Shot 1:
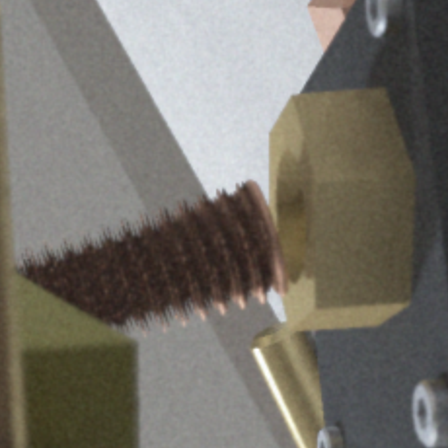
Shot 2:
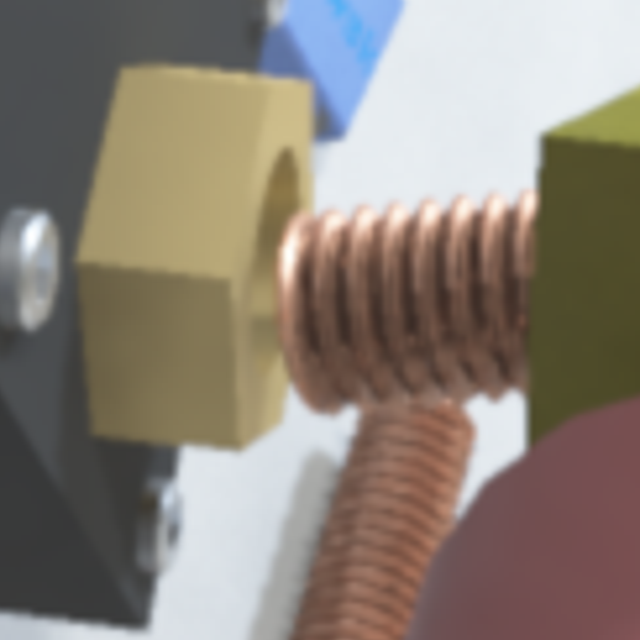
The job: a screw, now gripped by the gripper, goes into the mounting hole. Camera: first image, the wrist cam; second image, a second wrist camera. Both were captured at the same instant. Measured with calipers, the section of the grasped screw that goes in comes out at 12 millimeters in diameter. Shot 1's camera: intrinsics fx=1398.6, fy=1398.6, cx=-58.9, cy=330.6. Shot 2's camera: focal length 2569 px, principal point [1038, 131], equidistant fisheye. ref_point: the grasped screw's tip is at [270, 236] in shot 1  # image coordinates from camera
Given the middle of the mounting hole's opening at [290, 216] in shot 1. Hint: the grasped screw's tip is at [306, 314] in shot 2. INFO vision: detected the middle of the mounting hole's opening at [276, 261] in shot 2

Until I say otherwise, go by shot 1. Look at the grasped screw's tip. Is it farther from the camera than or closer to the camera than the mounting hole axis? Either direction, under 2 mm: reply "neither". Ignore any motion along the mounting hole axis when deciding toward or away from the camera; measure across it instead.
Closer

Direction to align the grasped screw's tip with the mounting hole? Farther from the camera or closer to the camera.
Farther

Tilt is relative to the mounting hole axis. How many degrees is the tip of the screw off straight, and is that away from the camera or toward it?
4°, toward the camera

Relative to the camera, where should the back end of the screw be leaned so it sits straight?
Toward the camera
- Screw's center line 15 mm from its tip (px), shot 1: [118, 281]
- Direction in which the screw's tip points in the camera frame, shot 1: [0.95, -0.29, -0.12]
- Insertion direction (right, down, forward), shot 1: [1.00, -0.07, -0.04]
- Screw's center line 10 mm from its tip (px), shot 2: [475, 299]
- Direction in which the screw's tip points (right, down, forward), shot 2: [-0.99, 0.10, 0.03]
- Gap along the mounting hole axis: 3.0 mm
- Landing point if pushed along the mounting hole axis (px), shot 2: [256, 309]
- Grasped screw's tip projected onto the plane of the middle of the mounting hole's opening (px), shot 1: [302, 234]

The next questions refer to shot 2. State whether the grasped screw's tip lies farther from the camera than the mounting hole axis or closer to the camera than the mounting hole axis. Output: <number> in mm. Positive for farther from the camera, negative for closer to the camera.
-4.4

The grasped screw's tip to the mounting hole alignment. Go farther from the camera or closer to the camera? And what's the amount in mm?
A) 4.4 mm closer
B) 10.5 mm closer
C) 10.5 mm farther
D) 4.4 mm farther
D
